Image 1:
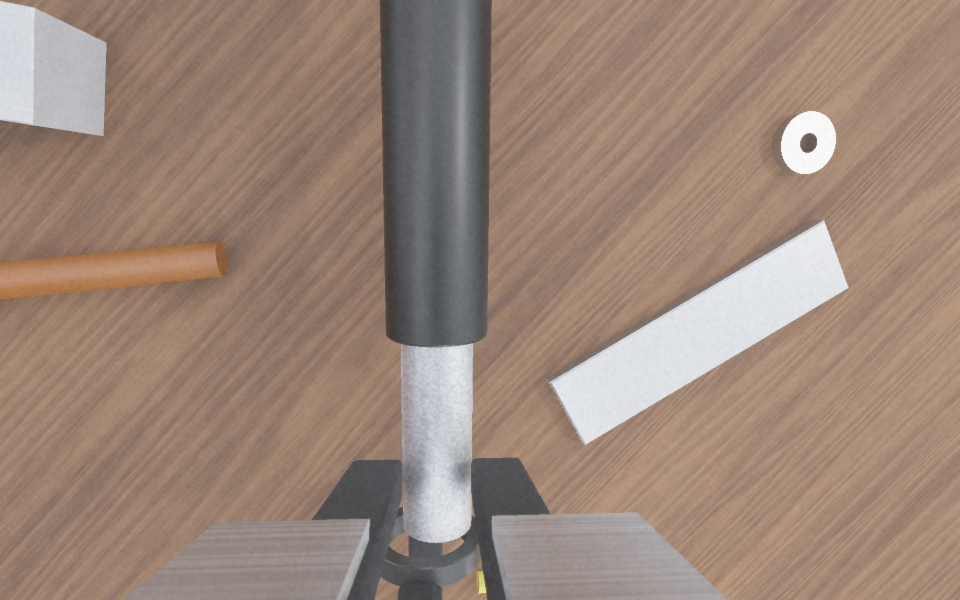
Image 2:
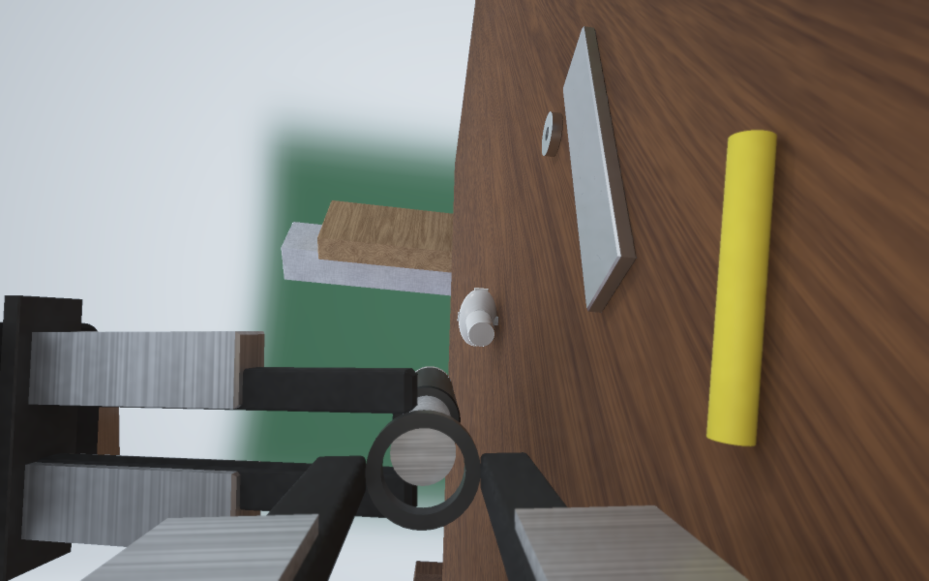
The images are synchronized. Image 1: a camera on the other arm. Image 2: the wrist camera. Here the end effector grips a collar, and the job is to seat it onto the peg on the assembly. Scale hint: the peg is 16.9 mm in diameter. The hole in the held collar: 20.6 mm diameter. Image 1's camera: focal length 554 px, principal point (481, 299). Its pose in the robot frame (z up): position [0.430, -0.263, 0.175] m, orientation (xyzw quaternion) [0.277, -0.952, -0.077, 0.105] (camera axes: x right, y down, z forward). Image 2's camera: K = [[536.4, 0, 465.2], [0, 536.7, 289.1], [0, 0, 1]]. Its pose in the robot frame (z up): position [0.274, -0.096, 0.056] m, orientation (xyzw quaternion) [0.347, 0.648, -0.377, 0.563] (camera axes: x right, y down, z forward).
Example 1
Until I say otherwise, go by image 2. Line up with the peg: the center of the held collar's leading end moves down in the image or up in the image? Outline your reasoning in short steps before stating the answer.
Leading end at (423, 465), peg at (423, 452)
Gap along the axis ≈ 2.7 mm
Pushed straight on, it lands at (423, 463)
Its miss has a component of 10.8 px down in the image
Scale that way ≈ 3.96 px/mm
Offset = 10.8 / 3.96 = 2.7 mm
So: Up

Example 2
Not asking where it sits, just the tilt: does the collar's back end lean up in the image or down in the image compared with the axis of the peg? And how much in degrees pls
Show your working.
Leading end at (423, 465)
10 mm back along its center line: (423, 476)
If it were straight, that would be at (422, 476)
The difference has a component of 0.0 px up in the image
At about 4.38 px/mm, that's 0.0 / 4.38 = 0.0 mm
Its back end leans asin(0.0 / 10) = 0° that way
So: 0°
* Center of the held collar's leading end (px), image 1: (426, 531)
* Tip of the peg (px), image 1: (437, 522)
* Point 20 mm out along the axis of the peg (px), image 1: (437, 593)
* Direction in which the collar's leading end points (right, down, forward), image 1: [0.01, -0.98, -0.18]
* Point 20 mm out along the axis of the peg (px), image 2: (420, 473)
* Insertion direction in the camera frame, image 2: [-0.05, 0.07, 1.00]
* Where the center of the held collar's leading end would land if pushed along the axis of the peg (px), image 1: (426, 522)
